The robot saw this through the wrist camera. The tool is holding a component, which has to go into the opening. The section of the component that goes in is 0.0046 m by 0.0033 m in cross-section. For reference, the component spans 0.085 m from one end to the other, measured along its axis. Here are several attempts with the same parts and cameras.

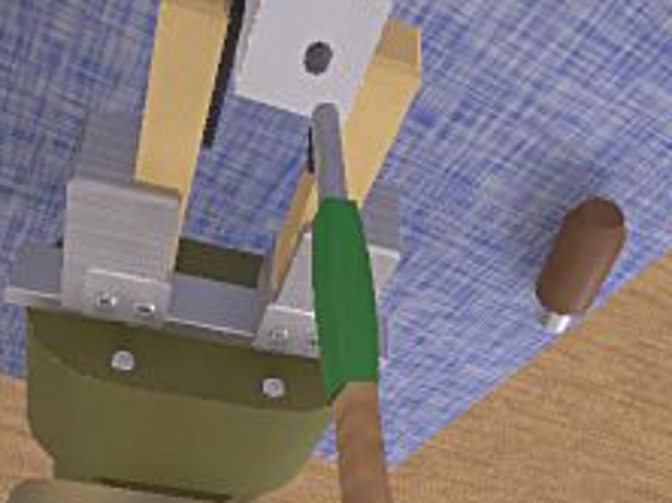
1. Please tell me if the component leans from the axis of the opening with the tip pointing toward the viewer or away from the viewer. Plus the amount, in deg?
18° toward
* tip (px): (323, 114)
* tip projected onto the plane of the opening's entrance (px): (320, 69)

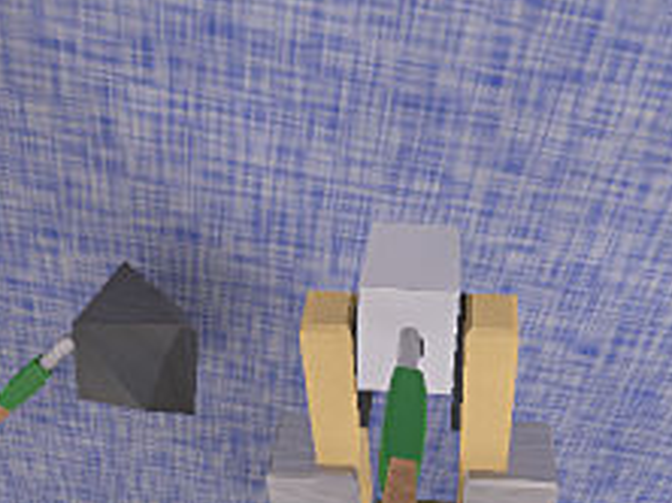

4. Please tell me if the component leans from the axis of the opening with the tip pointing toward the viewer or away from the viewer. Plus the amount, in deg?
3° away
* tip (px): (409, 338)
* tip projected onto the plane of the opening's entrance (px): (409, 334)

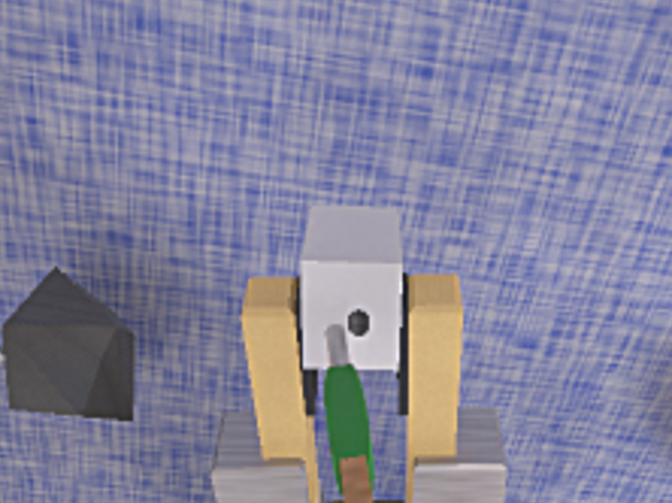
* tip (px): (335, 335)
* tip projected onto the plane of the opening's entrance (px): (336, 329)

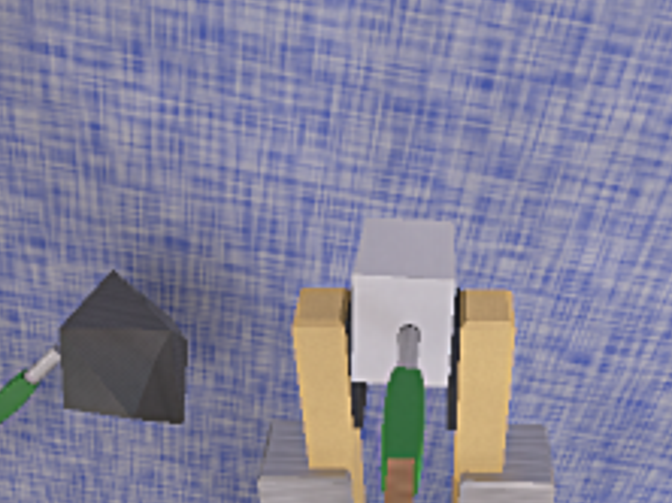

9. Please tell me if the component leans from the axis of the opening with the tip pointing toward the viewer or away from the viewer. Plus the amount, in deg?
0°
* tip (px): (409, 338)
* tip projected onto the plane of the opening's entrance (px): (409, 338)

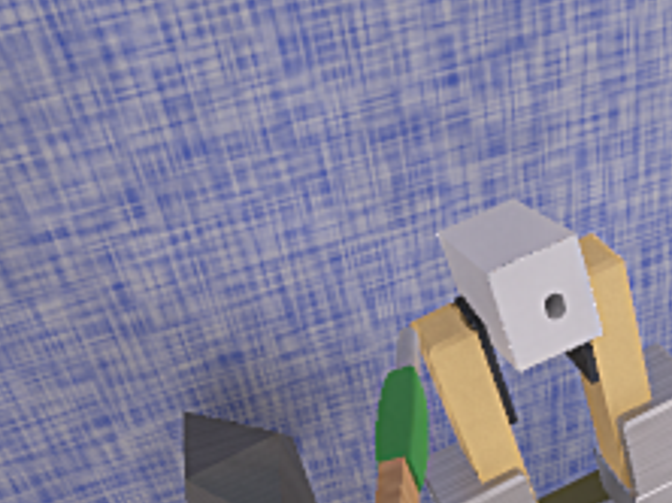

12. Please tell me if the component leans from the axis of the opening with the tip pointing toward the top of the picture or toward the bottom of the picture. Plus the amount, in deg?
5° up
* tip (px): (408, 338)
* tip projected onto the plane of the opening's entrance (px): (407, 337)

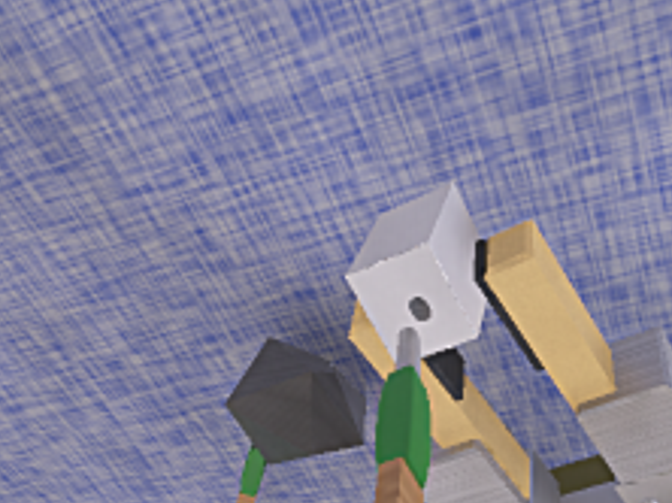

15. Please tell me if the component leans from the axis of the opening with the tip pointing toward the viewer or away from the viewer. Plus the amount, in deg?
7° away
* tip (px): (409, 338)
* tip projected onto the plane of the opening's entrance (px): (420, 310)

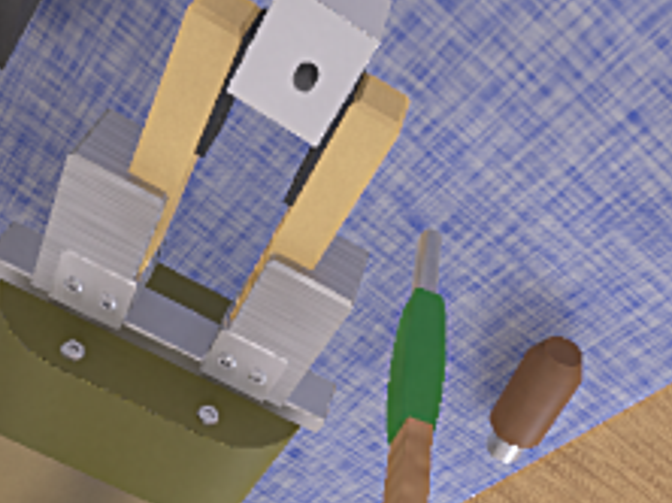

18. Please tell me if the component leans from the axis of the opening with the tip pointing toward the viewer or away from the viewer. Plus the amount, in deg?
10° toward
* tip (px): (429, 240)
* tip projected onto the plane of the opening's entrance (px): (431, 197)

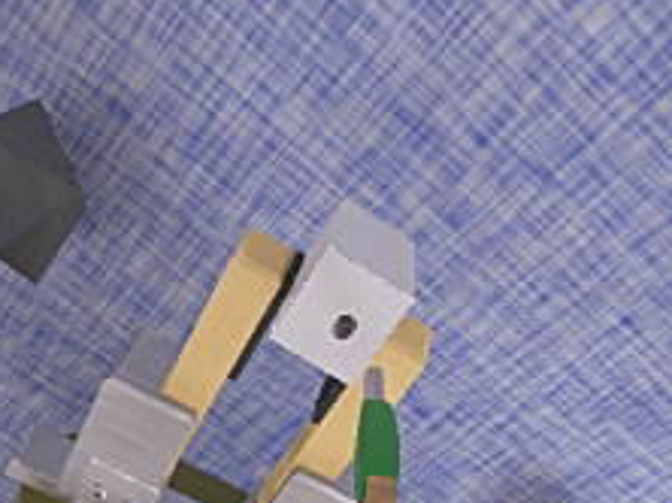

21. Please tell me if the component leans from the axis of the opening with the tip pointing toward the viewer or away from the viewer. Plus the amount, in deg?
5° away
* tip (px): (373, 377)
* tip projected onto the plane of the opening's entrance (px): (374, 370)
